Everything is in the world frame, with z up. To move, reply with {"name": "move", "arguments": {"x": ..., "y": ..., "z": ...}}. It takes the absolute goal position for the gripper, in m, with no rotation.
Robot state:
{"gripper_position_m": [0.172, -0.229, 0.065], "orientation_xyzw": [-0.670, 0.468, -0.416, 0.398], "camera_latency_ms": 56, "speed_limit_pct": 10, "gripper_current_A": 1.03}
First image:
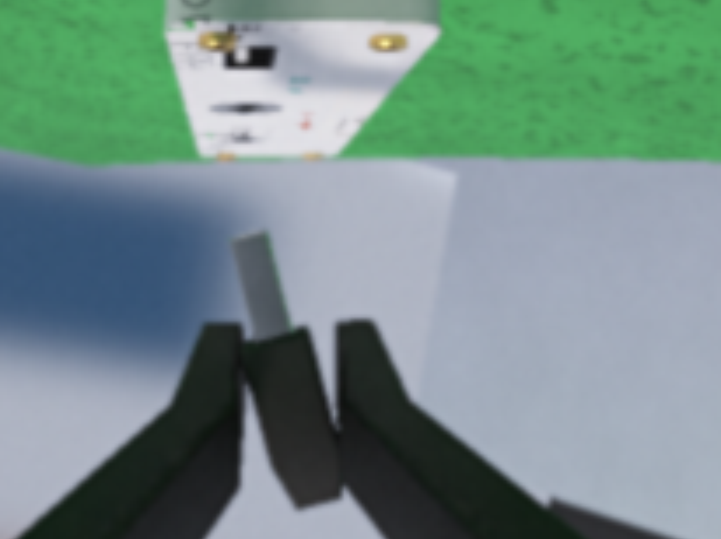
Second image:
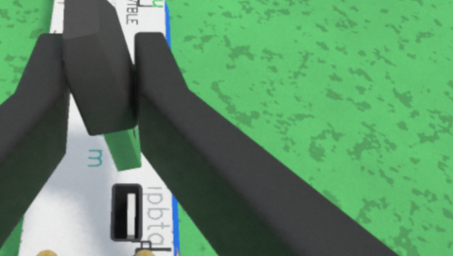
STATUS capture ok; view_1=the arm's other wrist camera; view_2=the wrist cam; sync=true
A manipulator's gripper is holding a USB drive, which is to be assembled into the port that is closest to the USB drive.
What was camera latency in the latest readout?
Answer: 56 ms
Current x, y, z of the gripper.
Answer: [0.172, -0.229, 0.065]
